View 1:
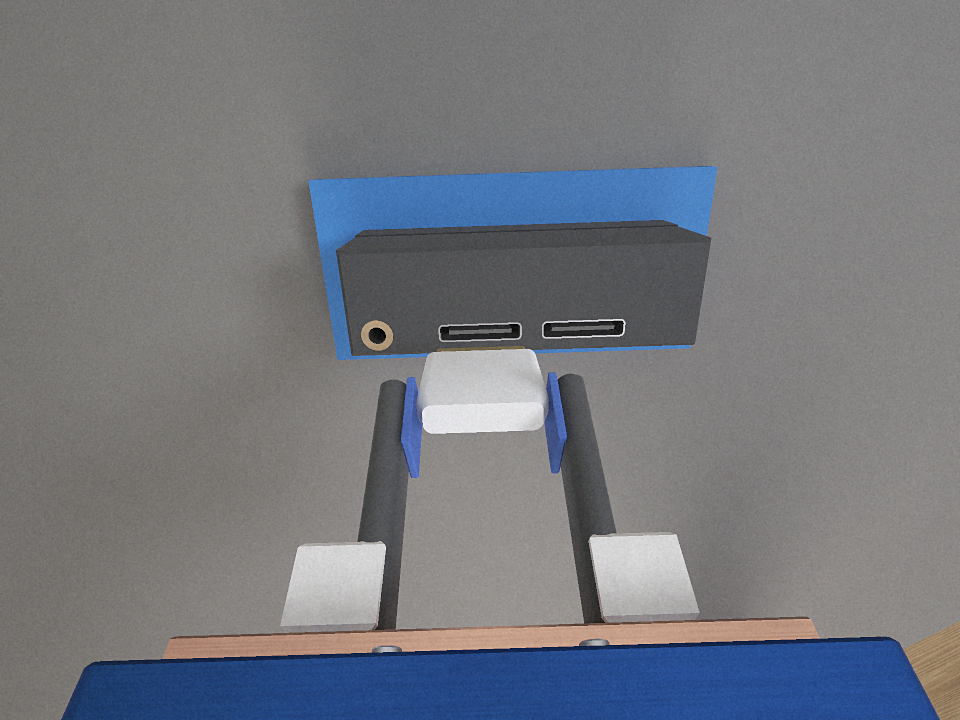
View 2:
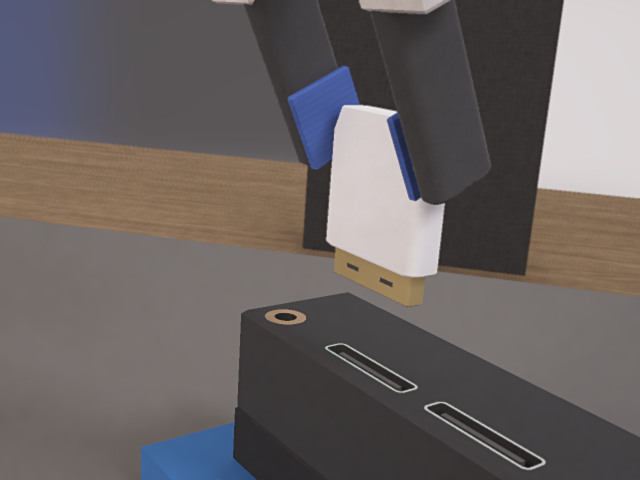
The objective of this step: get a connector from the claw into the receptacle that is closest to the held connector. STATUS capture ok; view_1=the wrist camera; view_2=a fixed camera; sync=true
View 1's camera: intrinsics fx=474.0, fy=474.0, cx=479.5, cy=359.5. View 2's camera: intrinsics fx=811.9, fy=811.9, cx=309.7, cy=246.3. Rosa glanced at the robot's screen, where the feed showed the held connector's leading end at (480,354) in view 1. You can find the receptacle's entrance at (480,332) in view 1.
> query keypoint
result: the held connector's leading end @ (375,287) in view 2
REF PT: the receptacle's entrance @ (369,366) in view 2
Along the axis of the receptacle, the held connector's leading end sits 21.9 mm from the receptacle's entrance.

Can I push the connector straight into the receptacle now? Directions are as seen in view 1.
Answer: Yes. It's lined up and straight, so push it straight in.
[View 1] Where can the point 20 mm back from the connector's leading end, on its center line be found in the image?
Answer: (481,378)
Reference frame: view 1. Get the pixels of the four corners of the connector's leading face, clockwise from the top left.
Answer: (436,348), (524,345), (524,359), (437,362)
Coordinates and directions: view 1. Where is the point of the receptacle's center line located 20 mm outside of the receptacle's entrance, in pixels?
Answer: (480,351)
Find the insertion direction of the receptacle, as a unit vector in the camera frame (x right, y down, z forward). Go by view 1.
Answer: [-0.01, -0.39, 0.92]
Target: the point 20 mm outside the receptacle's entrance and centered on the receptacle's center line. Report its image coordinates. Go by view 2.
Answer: (375,294)
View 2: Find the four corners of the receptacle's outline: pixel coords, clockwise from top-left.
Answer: (325,347), (342,343), (417,387), (399,392)
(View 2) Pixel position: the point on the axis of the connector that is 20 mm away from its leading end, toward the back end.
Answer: (382,210)
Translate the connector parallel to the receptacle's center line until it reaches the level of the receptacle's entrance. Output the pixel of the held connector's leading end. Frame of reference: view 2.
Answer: (368,366)
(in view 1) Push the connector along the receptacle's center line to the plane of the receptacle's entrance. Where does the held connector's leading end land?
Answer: (480,332)
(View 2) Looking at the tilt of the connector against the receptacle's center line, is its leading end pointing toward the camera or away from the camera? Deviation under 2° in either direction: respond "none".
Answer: none
